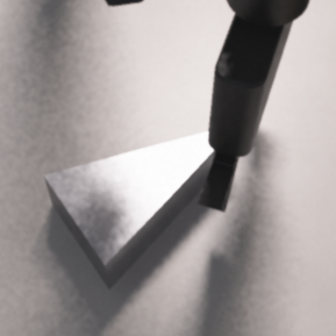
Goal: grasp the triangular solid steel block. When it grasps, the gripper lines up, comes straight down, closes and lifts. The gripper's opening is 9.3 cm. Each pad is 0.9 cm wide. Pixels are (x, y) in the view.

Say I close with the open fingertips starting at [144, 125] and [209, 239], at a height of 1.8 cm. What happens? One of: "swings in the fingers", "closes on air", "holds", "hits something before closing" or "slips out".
swings in the fingers
